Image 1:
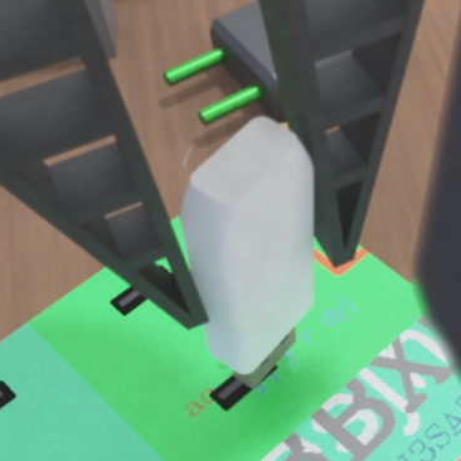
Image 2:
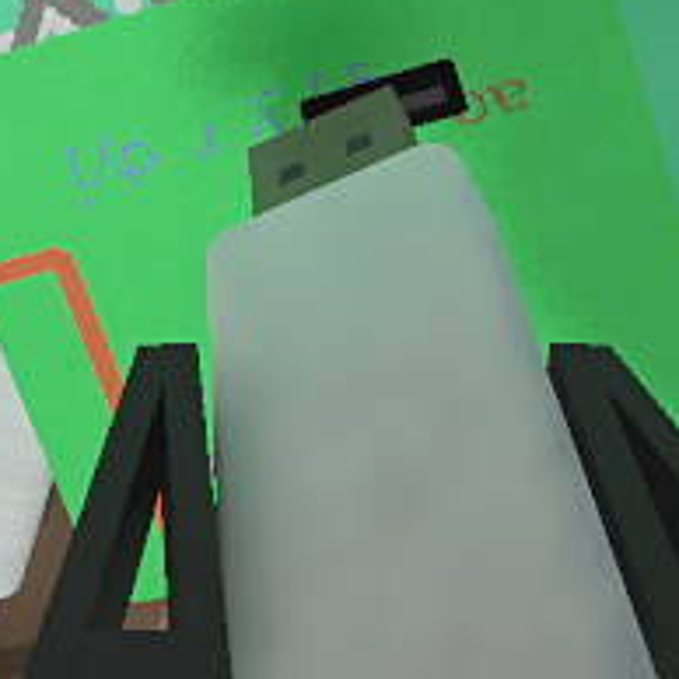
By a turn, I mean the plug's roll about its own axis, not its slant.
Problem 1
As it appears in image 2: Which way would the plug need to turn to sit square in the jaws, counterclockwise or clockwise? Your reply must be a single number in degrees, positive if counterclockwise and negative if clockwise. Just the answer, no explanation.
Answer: -28
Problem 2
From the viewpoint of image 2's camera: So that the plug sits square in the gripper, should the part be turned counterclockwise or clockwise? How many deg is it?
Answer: clockwise, 28°
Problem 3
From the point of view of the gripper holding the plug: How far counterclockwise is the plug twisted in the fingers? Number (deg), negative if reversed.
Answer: 28
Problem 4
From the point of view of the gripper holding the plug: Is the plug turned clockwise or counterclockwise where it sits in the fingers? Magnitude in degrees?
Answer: counterclockwise, 28°
